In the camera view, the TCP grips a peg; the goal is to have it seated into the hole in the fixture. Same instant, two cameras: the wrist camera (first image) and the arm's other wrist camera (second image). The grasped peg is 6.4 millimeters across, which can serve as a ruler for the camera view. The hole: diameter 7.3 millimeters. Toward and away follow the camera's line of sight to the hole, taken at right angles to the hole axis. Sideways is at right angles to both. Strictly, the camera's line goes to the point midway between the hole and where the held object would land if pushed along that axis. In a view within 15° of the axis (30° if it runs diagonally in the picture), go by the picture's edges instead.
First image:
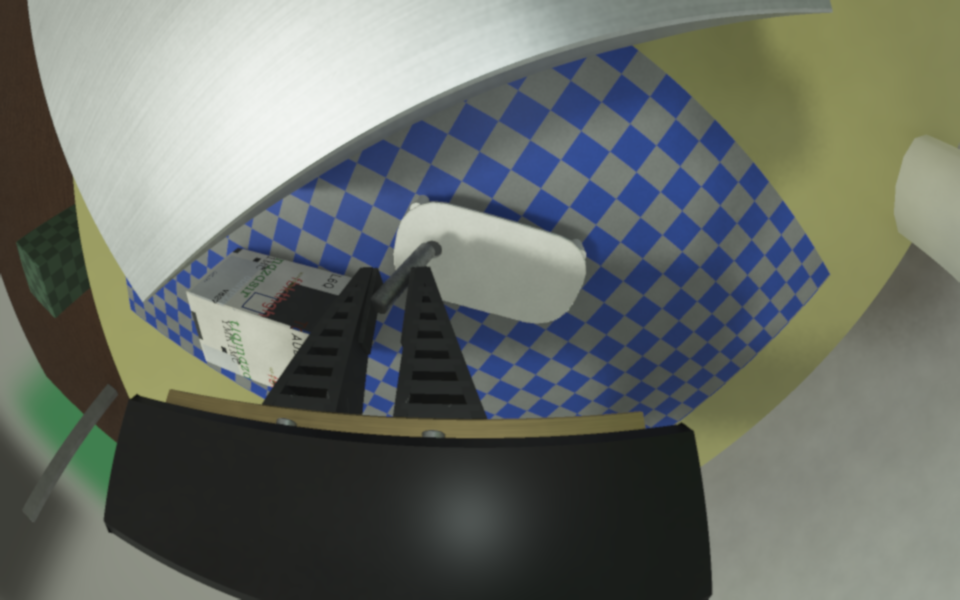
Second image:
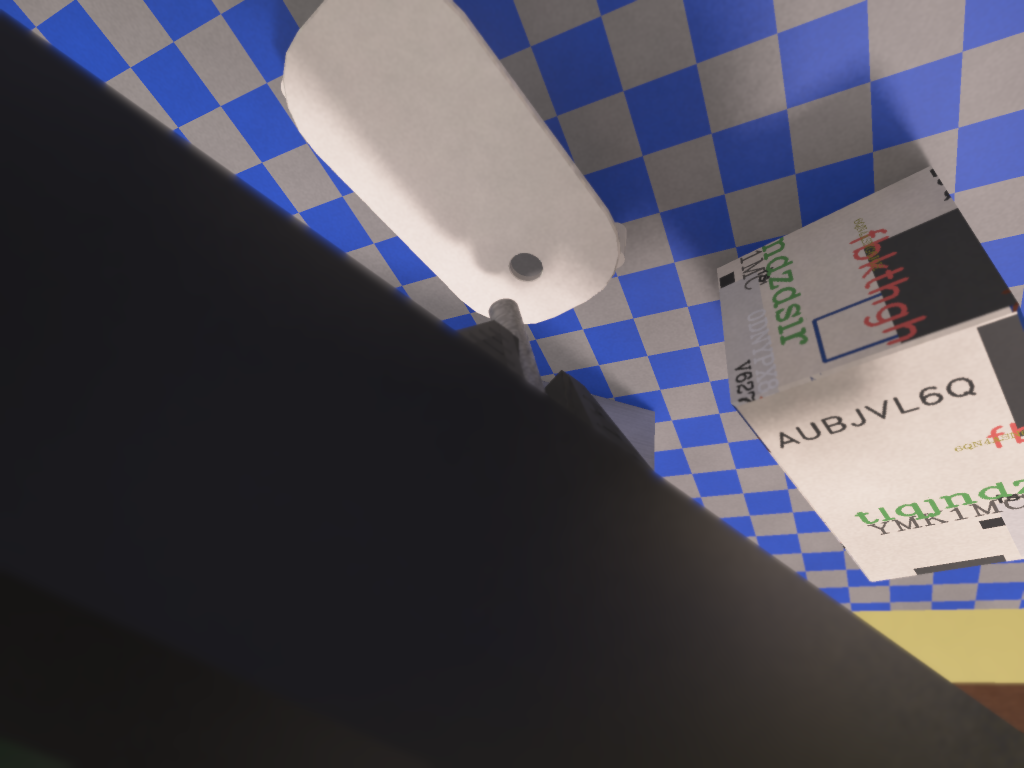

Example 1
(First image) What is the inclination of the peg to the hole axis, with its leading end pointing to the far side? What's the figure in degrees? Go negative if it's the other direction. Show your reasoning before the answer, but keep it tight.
Leading end at (427, 250)
20 mm back along its center line: (395, 285)
If it were straight, that would be at (413, 279)
The difference has a component of 16.0 px to the far side
At about 2.71 px/mm, that's 16.0 / 2.71 = 5.9 mm
Its rear end leans asin(5.9 / 20) = 17° that way, so its leading end points to the near side
So: -17
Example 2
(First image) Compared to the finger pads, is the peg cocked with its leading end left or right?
Right
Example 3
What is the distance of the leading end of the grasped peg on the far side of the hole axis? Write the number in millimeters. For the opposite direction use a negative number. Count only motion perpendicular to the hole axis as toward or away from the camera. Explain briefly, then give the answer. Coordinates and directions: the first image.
The first image: leading end at (427, 250), hole at (432, 249)
The second image: leading end at (503, 310), hole at (526, 267)
Let g be the gap along the axis, d the offset away from the first image's camera, and s the offset to the right in the first image
s ≈ -1.6 mm
In the first image it looks 1.0 mm out along the axis: 0.47 g + 0.88 d + 0.01 s = 1.0
In the second image it looks 9.6 mm out along the axis: 0.6 g - 0.51 d - 0.62 s = 9.6
Solving: g = 10.5 mm, d = -4.5 mm
So: -4.5
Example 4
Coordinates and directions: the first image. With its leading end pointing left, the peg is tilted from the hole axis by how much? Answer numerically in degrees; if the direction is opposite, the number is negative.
-13
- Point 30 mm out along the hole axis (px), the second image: (501, 364)
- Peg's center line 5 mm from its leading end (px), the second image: (508, 326)
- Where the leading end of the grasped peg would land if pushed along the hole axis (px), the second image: (511, 279)
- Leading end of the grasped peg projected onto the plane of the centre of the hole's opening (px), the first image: (432, 238)
